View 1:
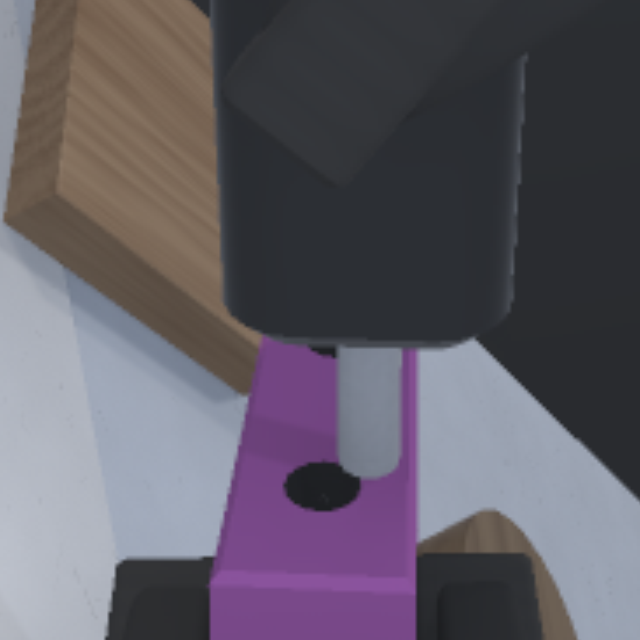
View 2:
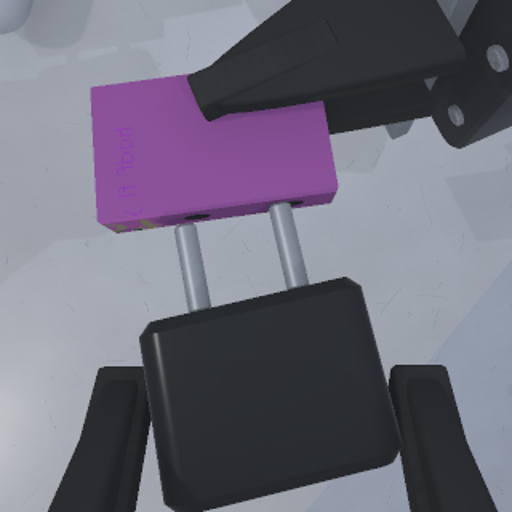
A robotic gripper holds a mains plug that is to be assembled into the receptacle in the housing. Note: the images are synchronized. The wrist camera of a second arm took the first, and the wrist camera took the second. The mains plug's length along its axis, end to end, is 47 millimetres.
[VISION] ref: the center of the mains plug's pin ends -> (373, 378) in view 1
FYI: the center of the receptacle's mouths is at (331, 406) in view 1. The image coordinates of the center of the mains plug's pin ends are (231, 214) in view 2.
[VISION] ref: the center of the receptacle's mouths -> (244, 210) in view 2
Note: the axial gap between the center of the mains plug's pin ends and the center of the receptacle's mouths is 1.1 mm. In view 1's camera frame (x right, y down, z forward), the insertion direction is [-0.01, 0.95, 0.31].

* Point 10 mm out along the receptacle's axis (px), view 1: (331, 291)
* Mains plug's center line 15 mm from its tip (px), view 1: (374, 213)
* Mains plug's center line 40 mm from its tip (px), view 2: (277, 433)
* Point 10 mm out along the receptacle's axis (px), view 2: (250, 260)
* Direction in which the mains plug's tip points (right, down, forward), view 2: [-0.22, -0.93, 0.30]
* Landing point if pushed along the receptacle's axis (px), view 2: (231, 209)
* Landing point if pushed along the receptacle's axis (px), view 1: (373, 390)

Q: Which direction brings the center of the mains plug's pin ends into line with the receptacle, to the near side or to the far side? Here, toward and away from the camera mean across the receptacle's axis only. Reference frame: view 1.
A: Near side

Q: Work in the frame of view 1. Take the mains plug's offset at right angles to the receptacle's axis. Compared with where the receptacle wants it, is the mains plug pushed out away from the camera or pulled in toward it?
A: Pushed out

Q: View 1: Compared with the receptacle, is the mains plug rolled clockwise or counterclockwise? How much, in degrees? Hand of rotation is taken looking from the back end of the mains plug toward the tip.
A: 0 degrees

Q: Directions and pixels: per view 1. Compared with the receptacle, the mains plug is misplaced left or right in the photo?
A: Right

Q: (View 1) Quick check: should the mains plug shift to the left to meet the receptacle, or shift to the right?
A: It should shift to the left.

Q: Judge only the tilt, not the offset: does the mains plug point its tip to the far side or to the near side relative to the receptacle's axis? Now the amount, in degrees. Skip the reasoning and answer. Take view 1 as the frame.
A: Far side, 5 degrees

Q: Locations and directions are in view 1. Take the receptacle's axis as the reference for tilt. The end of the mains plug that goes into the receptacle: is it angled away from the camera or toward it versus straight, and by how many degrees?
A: Away from the camera, 5°
